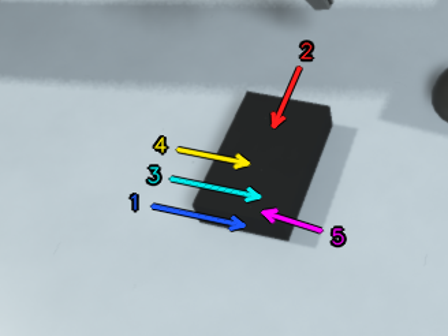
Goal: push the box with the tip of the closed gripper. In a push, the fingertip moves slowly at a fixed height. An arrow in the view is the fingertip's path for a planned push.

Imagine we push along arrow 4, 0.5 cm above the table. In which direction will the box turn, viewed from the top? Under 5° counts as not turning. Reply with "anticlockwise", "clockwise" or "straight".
straight
